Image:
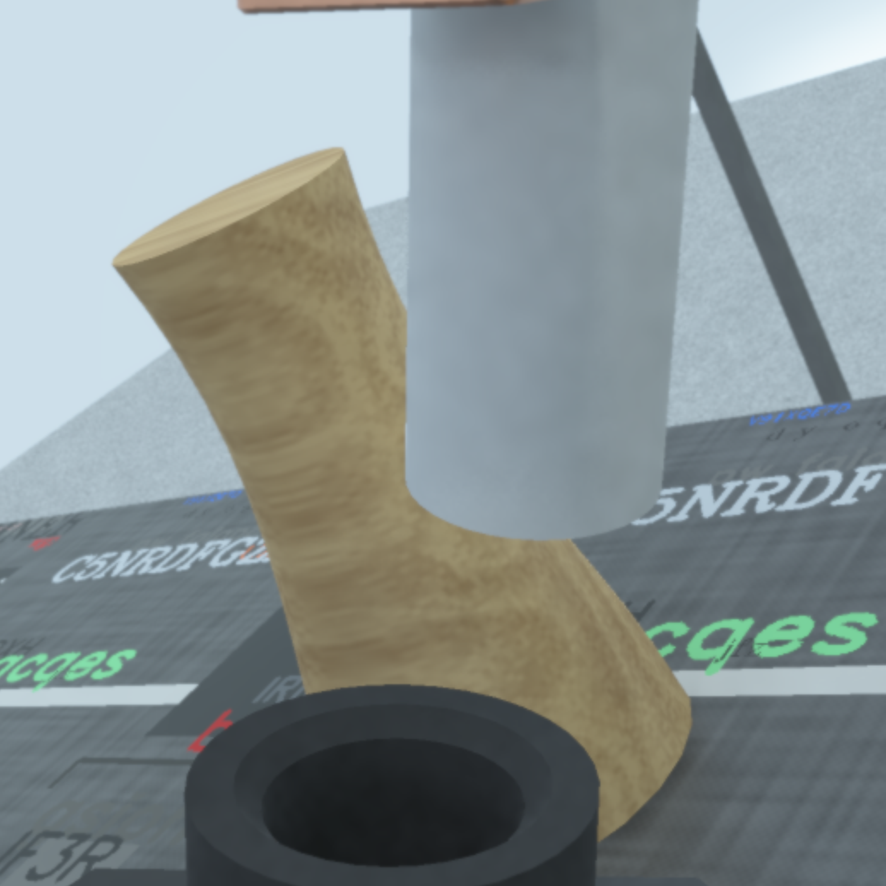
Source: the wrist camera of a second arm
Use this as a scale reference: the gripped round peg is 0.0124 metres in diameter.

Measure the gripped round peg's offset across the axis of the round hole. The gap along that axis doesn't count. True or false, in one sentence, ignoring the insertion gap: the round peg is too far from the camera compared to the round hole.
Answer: True, it is too far from the camera.
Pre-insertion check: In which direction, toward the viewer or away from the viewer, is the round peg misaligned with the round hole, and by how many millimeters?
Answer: Away from the viewer, 2.6 mm
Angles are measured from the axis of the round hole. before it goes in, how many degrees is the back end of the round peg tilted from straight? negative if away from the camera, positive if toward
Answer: +7°
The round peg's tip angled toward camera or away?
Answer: away
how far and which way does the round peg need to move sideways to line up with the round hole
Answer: 6.4 mm left
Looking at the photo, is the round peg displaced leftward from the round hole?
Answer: No
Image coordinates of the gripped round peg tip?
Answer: [533, 477]
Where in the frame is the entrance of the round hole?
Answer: [394, 778]
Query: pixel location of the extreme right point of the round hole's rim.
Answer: [525, 780]
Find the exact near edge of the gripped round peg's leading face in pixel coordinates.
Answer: [537, 540]
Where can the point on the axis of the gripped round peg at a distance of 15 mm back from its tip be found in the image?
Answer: [546, 179]
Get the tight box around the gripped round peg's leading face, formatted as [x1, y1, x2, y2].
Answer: [405, 423, 661, 539]
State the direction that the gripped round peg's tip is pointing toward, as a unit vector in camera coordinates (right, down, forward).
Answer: [-0.03, 0.92, 0.38]
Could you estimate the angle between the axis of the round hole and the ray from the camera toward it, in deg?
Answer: 60°
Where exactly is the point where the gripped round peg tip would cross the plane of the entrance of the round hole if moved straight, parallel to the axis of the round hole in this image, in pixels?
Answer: [523, 754]
